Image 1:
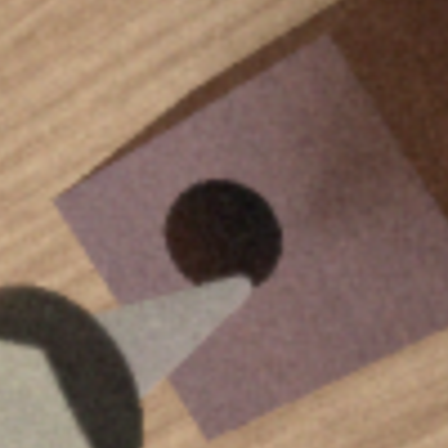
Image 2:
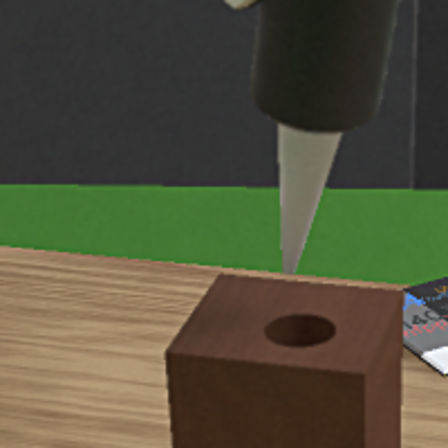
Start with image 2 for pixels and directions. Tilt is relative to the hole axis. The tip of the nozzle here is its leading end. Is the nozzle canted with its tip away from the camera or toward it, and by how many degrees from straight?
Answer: Tip away from the camera, 11°
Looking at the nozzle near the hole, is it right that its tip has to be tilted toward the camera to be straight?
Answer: Yes
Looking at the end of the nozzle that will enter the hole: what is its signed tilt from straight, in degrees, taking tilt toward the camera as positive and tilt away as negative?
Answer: -11°
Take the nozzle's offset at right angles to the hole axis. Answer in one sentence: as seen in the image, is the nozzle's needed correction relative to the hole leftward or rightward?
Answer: Its needed correction is rightward.
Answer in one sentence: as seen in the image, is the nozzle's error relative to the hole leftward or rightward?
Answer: Its error is leftward.
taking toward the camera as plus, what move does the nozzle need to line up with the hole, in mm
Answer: +4 mm
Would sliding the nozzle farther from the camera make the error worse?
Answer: Yes
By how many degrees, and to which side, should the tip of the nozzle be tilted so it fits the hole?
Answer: 8° to the right
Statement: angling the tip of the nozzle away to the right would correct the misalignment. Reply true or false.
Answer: true
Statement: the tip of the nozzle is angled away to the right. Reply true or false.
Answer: false
